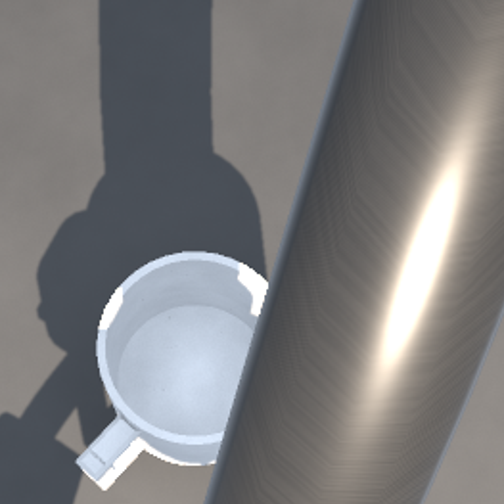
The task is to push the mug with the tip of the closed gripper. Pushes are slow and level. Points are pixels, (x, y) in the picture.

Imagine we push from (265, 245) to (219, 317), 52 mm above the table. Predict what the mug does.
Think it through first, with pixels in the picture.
In the picture, it goes mostly down.
The center of mass is at (186, 377). Projected to the push's height, it's at (185, 372).
The push's line passes through the center of mass.
Pushing down, through the center of mass, slides it with almost no turn.
Answer: It slides along with almost no turn.
